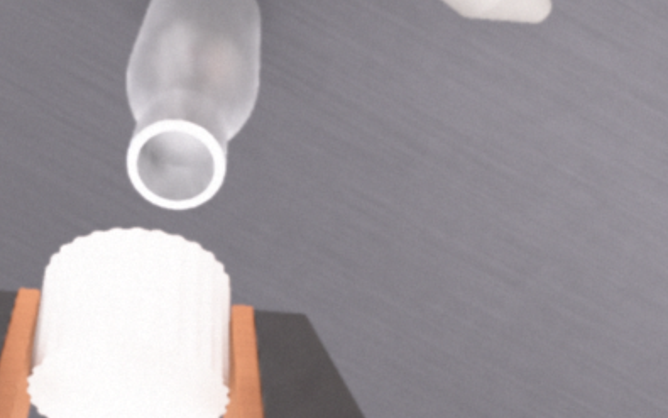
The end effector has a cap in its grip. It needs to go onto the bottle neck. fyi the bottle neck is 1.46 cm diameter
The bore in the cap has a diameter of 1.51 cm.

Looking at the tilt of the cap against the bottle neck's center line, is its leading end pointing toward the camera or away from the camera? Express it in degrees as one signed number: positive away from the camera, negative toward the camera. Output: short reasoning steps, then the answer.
Leading end at [137, 284]
10 mm back along its center line: [130, 371]
If it were straight, that would be at [123, 345]
The difference has a component of 28.8 px away from the camera
At about 8.15 px/mm, that's 28.8 / 8.15 = 3.5 mm
Its tail end leans asin(3.5 / 10) = 20° that way, so its leading end points toward the camera
Answer: -20

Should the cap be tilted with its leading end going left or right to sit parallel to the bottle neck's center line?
Right

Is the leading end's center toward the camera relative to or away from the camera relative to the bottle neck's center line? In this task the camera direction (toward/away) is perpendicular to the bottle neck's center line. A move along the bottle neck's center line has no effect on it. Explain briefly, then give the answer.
Leading end at [137, 284], bottle neck at [175, 166]
Gap along the axis ≈ 35.6 mm
Pushed straight on, it lands at [170, 134]
Its miss has a component of 30.2 px toward the camera
Scale that way ≈ 6.06 px/mm
Offset = 30.2 / 6.06 = 5.0 mm
Answer: Toward

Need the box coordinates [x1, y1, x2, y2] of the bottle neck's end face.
[126, 121, 224, 209]
